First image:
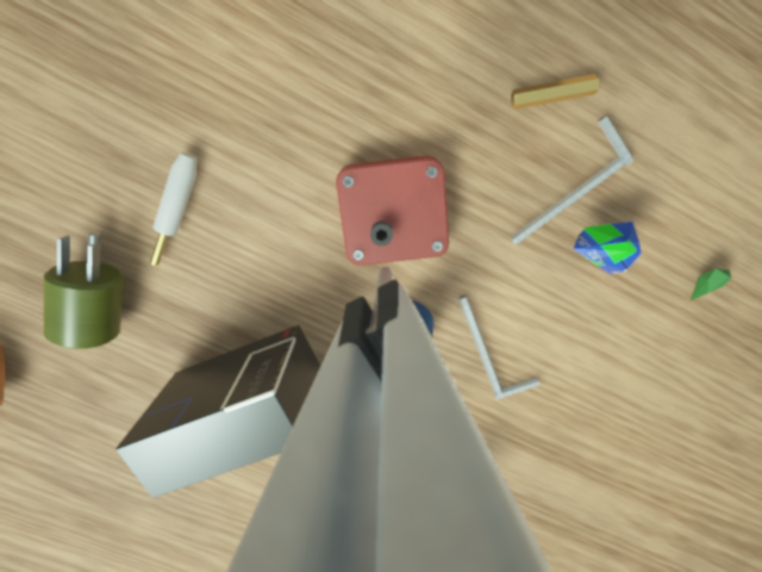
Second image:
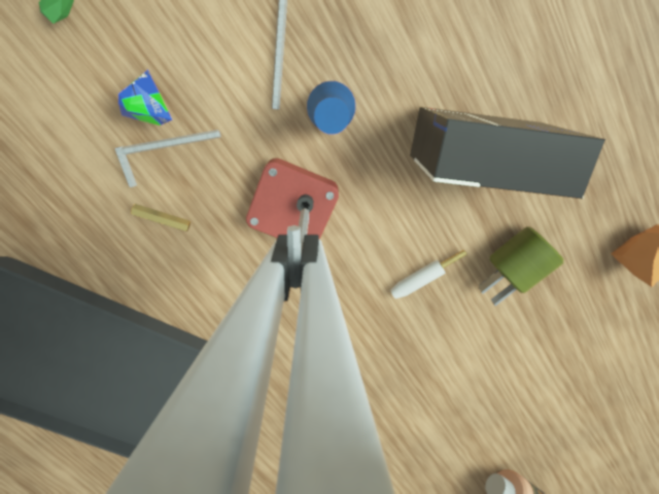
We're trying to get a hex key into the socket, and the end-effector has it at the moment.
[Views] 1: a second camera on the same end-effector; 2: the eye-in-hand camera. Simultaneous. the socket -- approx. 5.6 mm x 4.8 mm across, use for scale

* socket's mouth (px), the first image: [381, 235]
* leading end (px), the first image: [385, 272]
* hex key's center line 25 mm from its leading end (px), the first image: [383, 292]
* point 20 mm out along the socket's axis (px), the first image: [381, 248]
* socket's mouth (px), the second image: [305, 205]
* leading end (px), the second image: [305, 212]
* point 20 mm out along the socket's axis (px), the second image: [303, 217]
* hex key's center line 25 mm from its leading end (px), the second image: [301, 236]
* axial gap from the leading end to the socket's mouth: 29.1 mm
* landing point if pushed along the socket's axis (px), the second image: [307, 195]
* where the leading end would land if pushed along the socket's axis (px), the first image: [385, 249]

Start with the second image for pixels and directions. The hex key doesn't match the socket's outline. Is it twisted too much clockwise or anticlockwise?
anticlockwise

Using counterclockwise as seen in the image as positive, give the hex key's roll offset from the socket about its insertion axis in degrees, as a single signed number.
22.6

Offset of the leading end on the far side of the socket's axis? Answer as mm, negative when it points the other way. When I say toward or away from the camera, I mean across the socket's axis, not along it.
-6.3

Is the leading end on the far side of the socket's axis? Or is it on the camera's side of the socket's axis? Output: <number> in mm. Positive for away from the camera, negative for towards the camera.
-6.3

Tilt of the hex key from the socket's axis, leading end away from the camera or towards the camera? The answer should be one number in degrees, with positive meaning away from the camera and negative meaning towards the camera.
-4.7

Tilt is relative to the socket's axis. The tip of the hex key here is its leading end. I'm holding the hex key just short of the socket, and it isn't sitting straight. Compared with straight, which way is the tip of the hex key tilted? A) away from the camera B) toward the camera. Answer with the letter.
B

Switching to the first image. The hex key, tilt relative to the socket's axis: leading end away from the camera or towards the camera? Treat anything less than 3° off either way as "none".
away
